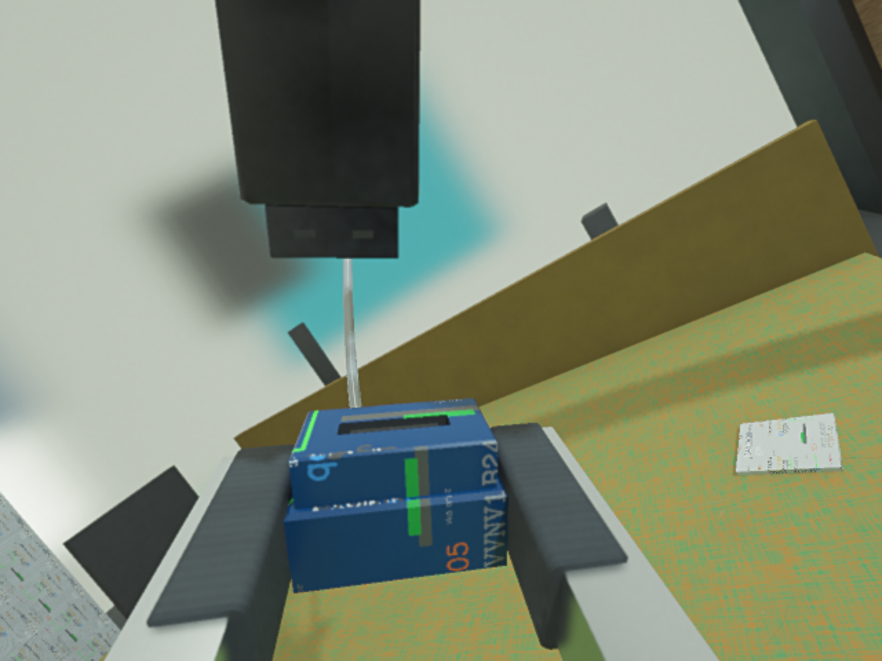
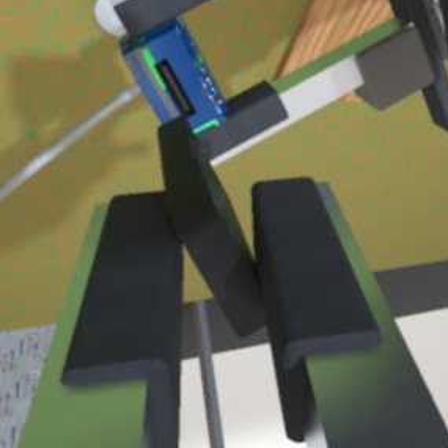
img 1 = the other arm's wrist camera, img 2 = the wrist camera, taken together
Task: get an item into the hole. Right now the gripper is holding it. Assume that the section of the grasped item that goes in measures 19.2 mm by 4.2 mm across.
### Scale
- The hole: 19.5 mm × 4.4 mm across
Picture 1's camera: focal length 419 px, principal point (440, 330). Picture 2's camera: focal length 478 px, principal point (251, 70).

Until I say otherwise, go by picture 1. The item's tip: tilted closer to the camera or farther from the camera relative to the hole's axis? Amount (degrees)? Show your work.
If it were straight, the item would be seen about 86° from end-on
It's seen about 80° from end-on
Its back end leans 86 - 80 = 6° closer to the camera, so its tip points farther from the camera
Final answer: farther, 6°

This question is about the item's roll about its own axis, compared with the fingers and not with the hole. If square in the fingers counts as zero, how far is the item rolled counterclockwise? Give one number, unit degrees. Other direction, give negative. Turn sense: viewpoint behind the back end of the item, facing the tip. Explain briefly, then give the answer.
Across its tip, its midline runs from (273, 255) to (399, 256)
Square in the fingers, that would run from (283, 252) to (394, 261)
So it's rolled about 22° counterclockwise
Final answer: 22

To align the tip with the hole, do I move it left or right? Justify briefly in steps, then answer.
Tip at (337, 256), hole at (394, 424)
Gap along the axis ≈ 29.5 mm
Pushed straight in, it lands at (352, 428)
Its miss has a component of 42.5 px left
Scale that way ≈ 5.8 px/mm
Offset = 42.5 / 5.8 = 7.3 mm
Final answer: right

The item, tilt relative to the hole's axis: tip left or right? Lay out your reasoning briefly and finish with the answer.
Tip at (337, 256)
30 mm back along its center line: (324, 29)
If it were straight, that would be at (318, 37)
The difference has a component of 8.0 px right
At about 7.65 px/mm, that's 8.0 / 7.65 = 1.0 mm
Its back end leans asin(1.0 / 30) = 2° that way, so its tip points left
Final answer: left

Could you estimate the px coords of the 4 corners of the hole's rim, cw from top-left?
(339, 423), (447, 414), (451, 425), (336, 435)

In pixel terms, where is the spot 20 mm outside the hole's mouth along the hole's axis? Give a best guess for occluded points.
(387, 313)

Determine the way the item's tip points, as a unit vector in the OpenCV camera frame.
[-0.03, 0.94, 0.34]

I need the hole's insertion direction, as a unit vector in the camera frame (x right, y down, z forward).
[0.03, 0.97, 0.25]

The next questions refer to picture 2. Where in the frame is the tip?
(190, 154)

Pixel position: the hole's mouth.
(175, 89)

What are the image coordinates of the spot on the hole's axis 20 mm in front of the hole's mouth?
(176, 114)

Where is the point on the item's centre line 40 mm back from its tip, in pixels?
(218, 245)

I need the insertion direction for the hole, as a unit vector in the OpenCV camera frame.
[-0.16, -0.28, 0.95]

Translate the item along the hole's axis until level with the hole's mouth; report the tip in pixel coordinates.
(187, 109)
